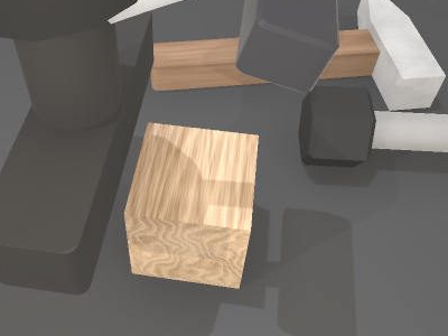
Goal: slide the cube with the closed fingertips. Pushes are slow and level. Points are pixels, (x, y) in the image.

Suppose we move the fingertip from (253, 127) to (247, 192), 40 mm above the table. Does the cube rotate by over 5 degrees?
Yes
